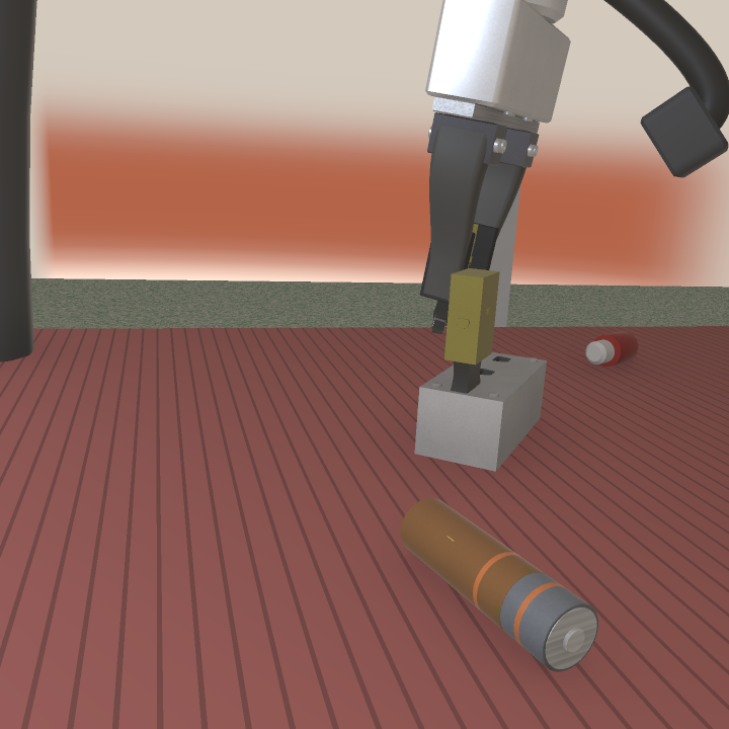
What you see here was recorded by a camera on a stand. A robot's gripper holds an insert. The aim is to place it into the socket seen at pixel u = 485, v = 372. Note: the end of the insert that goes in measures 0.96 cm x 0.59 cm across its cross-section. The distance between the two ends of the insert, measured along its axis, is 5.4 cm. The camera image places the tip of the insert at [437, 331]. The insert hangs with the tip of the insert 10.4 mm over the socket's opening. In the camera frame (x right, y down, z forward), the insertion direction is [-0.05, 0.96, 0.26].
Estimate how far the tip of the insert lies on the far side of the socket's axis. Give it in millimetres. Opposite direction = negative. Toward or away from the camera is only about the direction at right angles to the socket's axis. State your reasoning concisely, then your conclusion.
Lower end at [437, 331], socket at [485, 372]
Gap along the axis ≈ 10.4 mm
Pushed straight in, it lands at [435, 351]
Its miss has a component of 16.0 px further from the camera
Scale that way ≈ 0.52 px/mm
Offset = 16.0 / 0.52 = 30.8 mm
Answer: 30.8
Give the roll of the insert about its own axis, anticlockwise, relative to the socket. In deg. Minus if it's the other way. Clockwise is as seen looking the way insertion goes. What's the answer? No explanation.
17
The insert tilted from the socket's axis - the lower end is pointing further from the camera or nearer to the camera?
nearer
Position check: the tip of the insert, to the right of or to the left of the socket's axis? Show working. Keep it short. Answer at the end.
Lower end at [437, 331], socket at [485, 372]
Gap along the axis ≈ 10.4 mm
Pushed straight in, it lands at [435, 351]
Its miss has a component of 51.1 px to the left
Scale that way ≈ 2.14 px/mm
Offset = 51.1 / 2.14 = 23.9 mm
Answer: left
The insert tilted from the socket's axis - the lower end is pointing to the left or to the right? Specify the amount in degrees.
left, 9°
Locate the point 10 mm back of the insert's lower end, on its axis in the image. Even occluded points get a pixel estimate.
[442, 312]
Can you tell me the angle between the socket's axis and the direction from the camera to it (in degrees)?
75°
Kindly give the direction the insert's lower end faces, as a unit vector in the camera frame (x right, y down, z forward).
[-0.27, 0.94, -0.21]
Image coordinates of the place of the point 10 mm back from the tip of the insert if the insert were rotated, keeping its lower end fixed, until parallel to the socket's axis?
[438, 311]
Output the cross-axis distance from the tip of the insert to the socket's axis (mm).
38.8 mm
